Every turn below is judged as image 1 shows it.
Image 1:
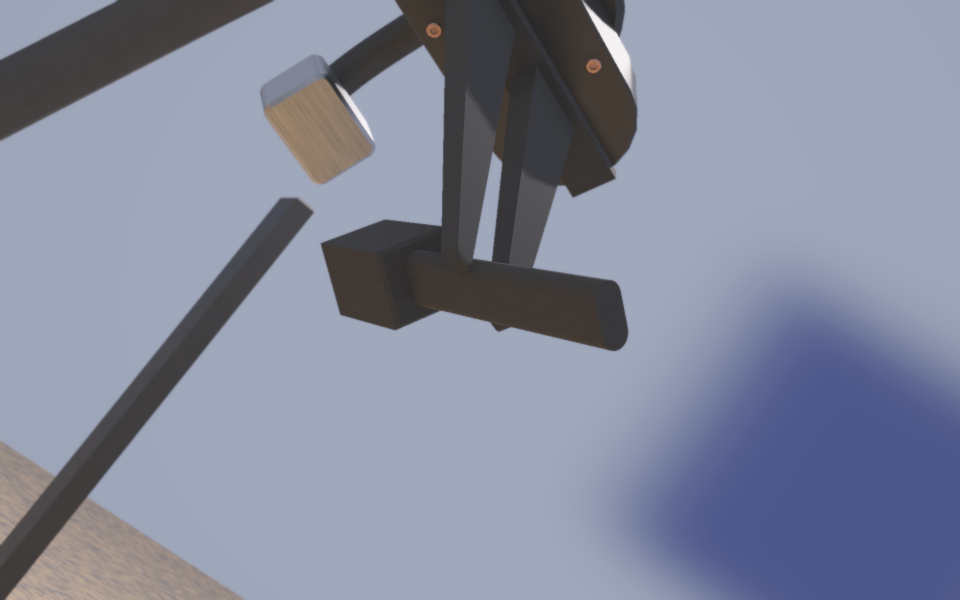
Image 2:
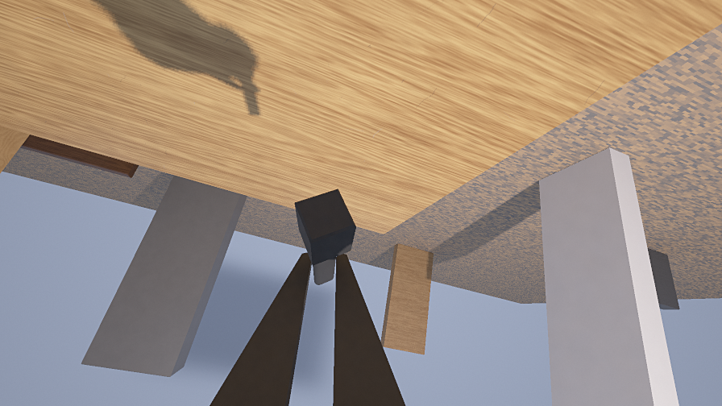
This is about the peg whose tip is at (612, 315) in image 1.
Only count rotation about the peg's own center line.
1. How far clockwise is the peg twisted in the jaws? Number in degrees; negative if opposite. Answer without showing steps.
24
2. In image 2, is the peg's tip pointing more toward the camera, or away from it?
away
